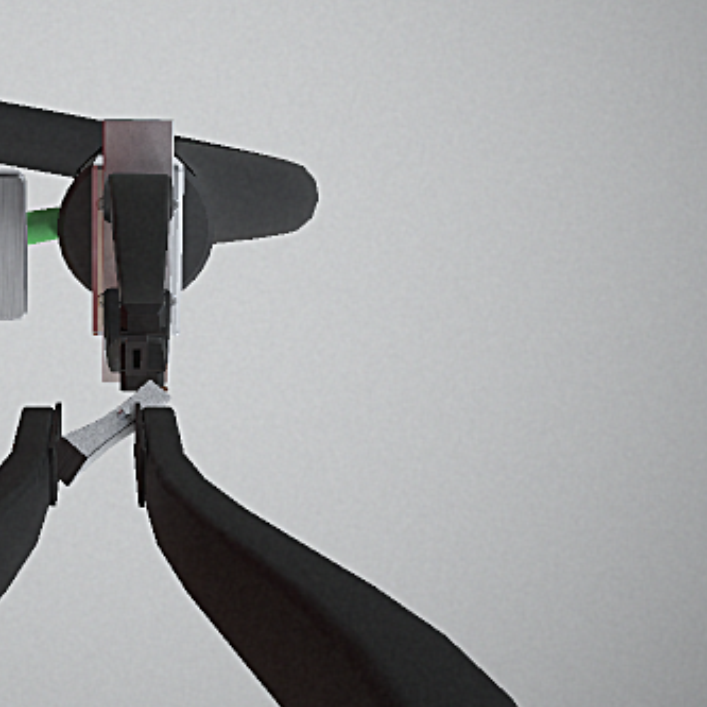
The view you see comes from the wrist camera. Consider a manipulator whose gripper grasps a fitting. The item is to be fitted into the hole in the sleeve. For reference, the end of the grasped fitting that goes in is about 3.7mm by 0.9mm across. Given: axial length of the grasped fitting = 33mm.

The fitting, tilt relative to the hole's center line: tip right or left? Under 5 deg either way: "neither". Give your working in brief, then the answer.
Tip at (163, 392)
30 mm back along its center line: (75, 454)
If it were straight, that would be at (172, 468)
The difference has a component of 96.7 px left
At about 7.08 px/mm, that's 96.7 / 7.08 = 13.7 mm
Its tail end leans asin(13.7 / 30) = 27° that way, so its tip points right
Answer: Right

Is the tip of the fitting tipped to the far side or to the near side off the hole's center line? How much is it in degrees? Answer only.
4 deg to the far side

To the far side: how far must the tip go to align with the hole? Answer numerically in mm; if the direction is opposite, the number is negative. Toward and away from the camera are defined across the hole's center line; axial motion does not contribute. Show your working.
Tip at (163, 392), hole at (136, 359)
Gap along the axis ≈ 20.2 mm
Pushed straight in, it lands at (159, 356)
Its miss has a component of 0.8 px to the near side
Scale that way ≈ 4.71 px/mm
Offset = 0.8 / 4.71 = 0.2 mm
Answer: +0.2
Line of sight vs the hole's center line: 19 deg
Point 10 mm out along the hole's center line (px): (136, 375)
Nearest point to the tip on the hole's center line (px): (137, 395)
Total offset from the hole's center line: 4.7 mm
